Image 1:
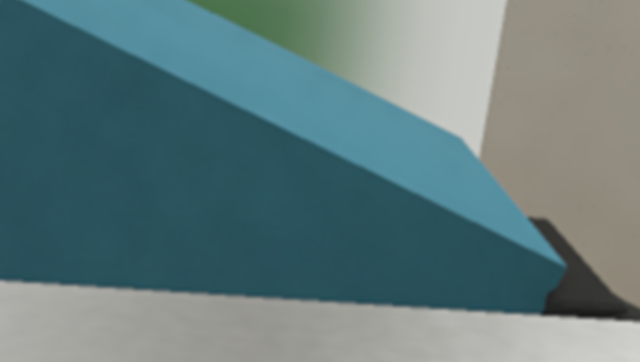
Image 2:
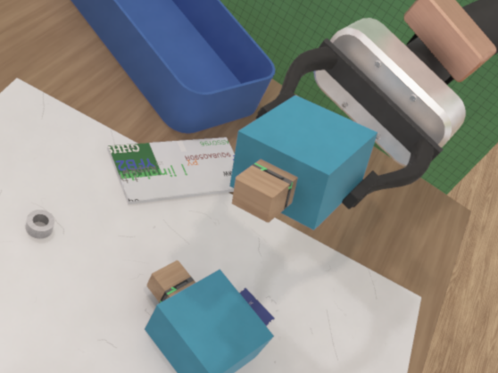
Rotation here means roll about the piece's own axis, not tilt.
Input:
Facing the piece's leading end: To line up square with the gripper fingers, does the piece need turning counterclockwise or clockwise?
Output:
clockwise

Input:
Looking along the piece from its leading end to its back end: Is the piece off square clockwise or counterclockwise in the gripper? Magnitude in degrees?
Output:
counterclockwise, 22°

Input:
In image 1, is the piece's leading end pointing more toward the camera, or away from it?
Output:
away

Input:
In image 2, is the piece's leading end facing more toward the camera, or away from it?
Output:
toward

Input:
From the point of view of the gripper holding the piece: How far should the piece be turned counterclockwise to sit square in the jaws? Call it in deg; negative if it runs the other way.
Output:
22

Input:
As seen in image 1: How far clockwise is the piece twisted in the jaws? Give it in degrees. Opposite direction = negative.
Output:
22
